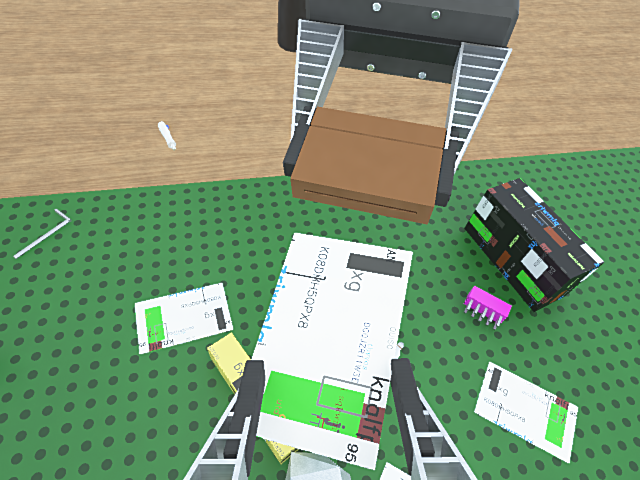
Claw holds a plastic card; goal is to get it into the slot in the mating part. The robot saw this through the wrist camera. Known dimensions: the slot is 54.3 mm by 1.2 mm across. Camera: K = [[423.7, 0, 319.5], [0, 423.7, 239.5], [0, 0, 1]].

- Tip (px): [351, 242]
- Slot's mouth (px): [359, 201]
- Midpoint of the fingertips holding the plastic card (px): [327, 369]
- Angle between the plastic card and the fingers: 38°
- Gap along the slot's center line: 24.0 mm
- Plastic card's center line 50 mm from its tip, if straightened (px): [324, 349]
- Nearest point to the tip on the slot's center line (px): [348, 243]
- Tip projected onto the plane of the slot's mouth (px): [362, 199]
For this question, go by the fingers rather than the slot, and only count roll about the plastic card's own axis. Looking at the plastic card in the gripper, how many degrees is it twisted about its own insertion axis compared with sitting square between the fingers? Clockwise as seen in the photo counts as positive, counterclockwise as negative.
-6°
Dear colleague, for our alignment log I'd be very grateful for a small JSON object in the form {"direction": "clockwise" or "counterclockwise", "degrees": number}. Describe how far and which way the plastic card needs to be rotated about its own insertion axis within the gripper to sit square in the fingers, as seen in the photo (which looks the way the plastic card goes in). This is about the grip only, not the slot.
{"direction": "clockwise", "degrees": 6}
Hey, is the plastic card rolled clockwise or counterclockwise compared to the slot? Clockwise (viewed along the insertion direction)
Counterclockwise
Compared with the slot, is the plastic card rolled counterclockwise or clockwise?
Counterclockwise
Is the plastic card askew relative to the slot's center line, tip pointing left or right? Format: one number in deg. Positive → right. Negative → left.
0
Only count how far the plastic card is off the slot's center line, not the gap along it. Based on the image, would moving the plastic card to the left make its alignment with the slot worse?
No
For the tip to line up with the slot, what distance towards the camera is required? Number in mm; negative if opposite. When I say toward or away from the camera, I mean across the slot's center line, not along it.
-2.2
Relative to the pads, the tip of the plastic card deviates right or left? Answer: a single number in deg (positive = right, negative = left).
15
